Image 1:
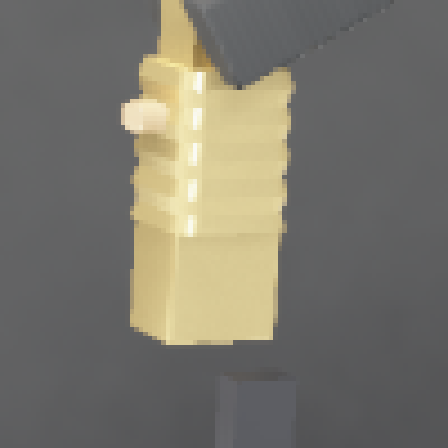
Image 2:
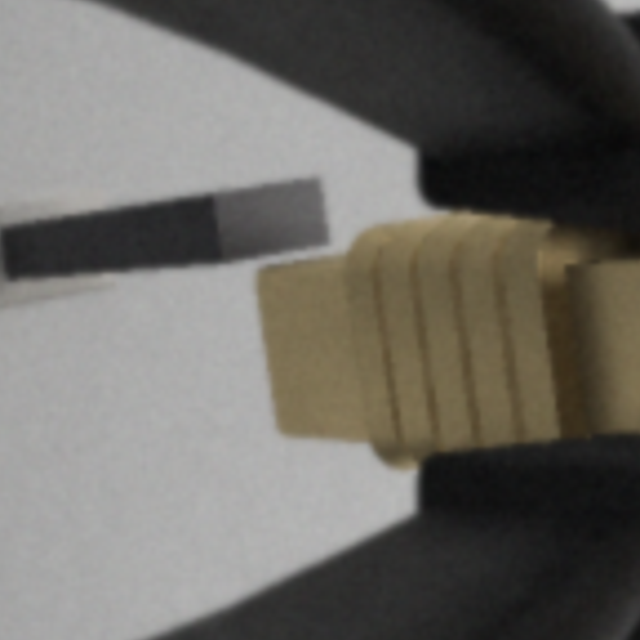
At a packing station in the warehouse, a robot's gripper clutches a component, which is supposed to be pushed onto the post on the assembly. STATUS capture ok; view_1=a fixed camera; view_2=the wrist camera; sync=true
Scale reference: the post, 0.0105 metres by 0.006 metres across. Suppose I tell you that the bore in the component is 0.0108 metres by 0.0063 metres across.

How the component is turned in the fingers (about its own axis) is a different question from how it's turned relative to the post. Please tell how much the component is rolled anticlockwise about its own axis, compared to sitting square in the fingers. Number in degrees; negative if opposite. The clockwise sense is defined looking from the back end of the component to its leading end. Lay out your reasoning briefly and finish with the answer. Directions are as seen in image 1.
Across its leading end, its midline runs from (148,335) to (254,329)
Square in the fingers, that would run from (144,333) to (258,331)
So it's rolled about 9° anticlockwise
Final answer: +9
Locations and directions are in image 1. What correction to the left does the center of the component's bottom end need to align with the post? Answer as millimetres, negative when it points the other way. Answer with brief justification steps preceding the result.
Leading end at (201,332), post at (257,375)
Gap along the axis ≈ 4.6 mm
Pushed straight on, it lands at (199,361)
Its miss has a component of 58.9 px to the left
Scale that way ≈ 6.46 px/mm
Offset = 58.9 / 6.46 = 9.1 mm
Final answer: -9.1
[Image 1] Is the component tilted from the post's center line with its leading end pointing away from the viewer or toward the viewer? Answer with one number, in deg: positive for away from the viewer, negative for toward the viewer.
0
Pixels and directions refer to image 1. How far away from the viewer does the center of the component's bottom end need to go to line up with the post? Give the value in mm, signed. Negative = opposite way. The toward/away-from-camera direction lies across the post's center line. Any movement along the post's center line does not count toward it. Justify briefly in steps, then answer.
Image 1: leading end at (201,332), post at (257,375)
Image 2: leading end at (360,335), post at (272,219)
Let g be the gap along the axis, d the offset away from image 1's camera, and s the offset to the right in image 1
s ≈ -9.1 mm
In image 1 it looks 6.1 mm out along the axis: 0.97 g + 0.23 d = 6.1
In image 2 it looks 10.4 mm across the axis (down is positive): 0.89 d - 0.46 s = 10.4
Solving: g = 4.6 mm, d = 7.0 mm
Final answer: -7.0
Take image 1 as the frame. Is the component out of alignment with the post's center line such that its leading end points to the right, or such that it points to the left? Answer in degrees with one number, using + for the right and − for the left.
0
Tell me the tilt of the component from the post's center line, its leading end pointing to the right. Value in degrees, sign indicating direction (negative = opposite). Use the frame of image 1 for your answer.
0
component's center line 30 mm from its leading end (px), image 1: (212,143)
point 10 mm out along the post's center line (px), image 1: (261,312)
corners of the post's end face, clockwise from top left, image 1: (218,372), (277,369), (297,378), (237,382)
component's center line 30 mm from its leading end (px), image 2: (555,333)
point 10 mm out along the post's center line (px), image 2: (325,213)
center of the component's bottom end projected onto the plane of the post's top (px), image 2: (335,335)
